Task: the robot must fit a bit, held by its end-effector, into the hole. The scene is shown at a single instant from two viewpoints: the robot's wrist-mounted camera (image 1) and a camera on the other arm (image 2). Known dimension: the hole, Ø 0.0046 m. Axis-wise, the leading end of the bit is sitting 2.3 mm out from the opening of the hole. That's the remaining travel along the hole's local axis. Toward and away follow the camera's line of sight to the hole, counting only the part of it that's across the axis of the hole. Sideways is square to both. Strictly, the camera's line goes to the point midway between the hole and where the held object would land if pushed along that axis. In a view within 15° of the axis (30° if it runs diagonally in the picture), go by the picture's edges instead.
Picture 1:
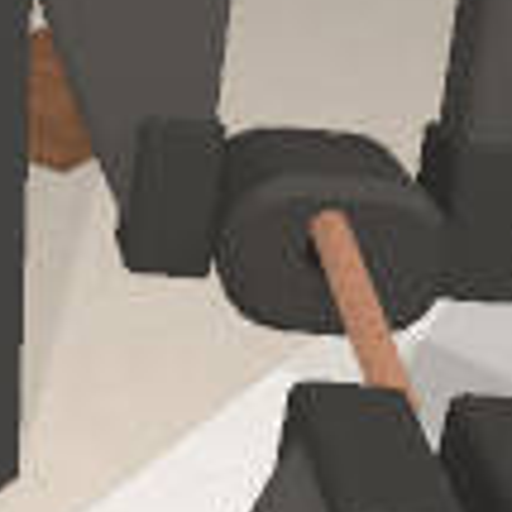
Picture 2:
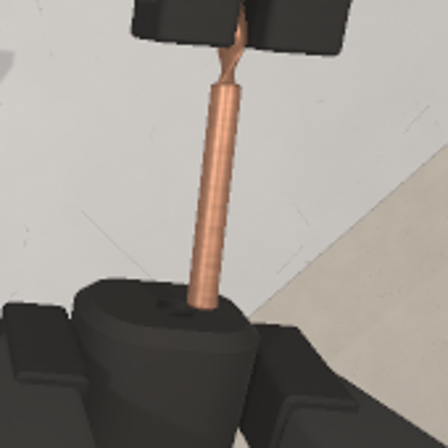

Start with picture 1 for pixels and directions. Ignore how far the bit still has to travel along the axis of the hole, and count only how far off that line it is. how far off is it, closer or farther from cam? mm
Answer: closer, 4 mm

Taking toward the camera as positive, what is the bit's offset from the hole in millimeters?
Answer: 4 mm
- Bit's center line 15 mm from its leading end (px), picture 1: x=366, y=326
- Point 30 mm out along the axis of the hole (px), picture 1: x=426, y=417

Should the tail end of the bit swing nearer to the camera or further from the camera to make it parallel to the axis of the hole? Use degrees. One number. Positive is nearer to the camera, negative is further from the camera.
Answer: 10

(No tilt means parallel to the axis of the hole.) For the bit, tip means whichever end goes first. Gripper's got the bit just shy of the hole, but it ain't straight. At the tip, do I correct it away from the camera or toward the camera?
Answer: Away
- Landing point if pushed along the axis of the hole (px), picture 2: x=197, y=324
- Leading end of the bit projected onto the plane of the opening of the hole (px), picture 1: x=322, y=214
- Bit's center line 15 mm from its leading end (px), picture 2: x=216, y=177
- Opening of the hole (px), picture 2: x=175, y=307
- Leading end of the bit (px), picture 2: x=201, y=306

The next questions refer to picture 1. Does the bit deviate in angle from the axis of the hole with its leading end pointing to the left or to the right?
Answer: Right

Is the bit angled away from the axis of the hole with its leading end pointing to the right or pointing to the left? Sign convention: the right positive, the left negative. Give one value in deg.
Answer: 6
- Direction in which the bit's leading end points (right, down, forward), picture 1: [0.05, -0.47, 0.88]
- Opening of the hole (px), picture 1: x=330, y=255
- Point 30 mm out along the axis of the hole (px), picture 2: x=227, y=60
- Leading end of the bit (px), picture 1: x=328, y=224
